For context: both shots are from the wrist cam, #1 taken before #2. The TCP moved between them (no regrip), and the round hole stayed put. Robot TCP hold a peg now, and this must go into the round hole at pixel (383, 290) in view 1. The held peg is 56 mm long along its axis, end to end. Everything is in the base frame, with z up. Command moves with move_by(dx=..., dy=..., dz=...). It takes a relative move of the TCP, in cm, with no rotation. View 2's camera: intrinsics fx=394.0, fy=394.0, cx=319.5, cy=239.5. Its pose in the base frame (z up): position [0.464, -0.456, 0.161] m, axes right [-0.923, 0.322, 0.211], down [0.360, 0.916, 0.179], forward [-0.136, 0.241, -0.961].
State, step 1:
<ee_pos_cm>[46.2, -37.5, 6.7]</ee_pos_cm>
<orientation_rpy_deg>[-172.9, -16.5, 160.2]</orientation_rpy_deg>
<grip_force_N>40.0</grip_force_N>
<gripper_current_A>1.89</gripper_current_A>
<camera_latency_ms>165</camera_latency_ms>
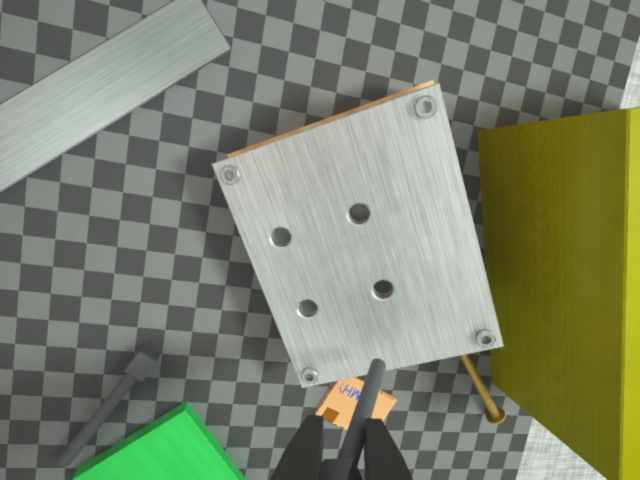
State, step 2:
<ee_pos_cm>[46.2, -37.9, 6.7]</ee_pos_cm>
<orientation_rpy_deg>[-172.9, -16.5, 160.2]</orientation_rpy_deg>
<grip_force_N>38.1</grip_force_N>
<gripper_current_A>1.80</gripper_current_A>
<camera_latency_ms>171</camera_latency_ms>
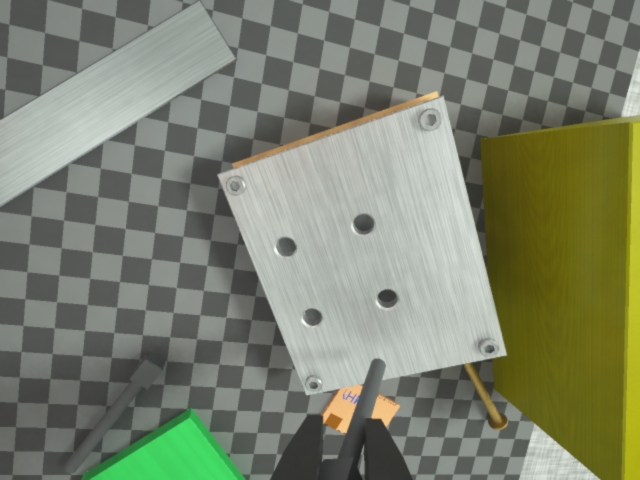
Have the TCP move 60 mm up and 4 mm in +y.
move_by(dx=0.0, dy=0.4, dz=6.0)
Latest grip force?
38.1 N
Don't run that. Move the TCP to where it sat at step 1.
move_by(dx=0.0, dy=0.4, dz=0.0)
